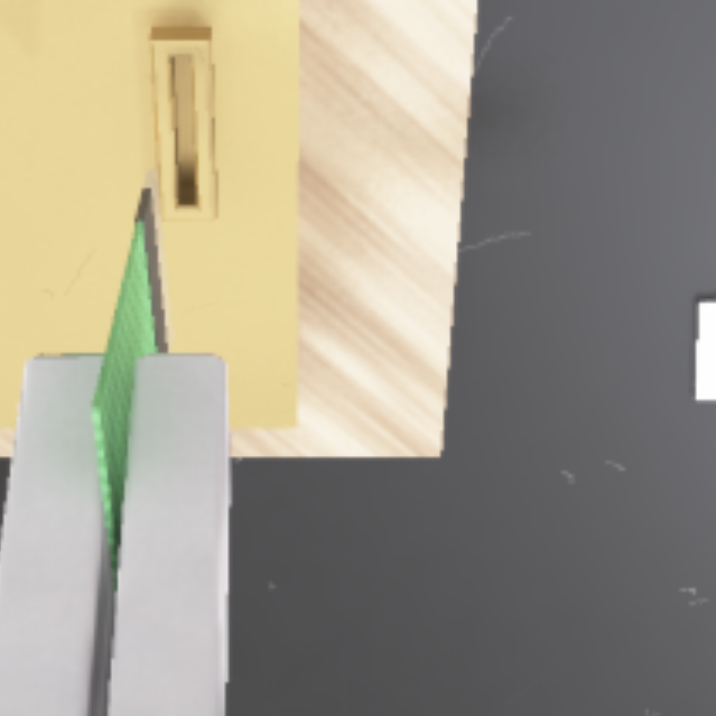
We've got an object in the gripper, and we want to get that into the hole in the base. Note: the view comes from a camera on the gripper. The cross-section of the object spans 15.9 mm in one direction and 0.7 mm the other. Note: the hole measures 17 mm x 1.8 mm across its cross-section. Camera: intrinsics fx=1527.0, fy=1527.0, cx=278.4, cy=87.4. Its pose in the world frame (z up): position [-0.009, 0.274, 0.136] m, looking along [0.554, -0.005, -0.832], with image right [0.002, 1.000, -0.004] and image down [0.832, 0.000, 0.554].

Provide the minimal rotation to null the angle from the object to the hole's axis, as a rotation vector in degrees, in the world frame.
[-1, 13, 0]
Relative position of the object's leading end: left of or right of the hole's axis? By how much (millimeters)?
left, 1.0 mm
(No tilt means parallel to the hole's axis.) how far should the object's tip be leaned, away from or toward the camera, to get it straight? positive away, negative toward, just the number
-12.8°
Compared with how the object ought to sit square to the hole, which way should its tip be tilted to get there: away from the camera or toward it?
Toward it
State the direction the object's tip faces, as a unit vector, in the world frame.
[0.22, 0.01, -0.97]
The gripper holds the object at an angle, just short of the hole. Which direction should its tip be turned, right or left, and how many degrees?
Left, 2.2 degrees
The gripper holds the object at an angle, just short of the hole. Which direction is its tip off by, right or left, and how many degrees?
Right, 2.2 degrees
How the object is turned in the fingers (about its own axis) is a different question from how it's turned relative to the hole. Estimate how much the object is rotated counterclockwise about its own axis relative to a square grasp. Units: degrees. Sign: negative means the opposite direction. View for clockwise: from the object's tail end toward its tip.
3.5
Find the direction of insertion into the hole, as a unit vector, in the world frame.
[0.00, 0.00, -1.00]
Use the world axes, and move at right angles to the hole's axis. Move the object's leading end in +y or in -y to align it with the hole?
+y
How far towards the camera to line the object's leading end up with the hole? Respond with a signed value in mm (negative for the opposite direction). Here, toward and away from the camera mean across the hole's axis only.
2.7
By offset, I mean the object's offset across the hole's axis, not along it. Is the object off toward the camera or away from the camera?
away from the camera
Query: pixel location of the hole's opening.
(183, 136)
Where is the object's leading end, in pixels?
(160, 254)
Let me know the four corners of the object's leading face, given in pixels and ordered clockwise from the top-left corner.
(147, 169), (155, 168), (172, 335), (164, 336)
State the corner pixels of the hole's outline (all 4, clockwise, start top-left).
(170, 58), (190, 58), (196, 209), (177, 209)
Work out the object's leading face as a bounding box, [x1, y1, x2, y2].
[147, 168, 172, 336]
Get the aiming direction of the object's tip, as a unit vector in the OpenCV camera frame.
[0.02, -0.35, 0.94]
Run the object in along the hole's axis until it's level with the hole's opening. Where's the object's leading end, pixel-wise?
(170, 159)
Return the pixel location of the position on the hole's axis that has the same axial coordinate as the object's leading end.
(174, 230)
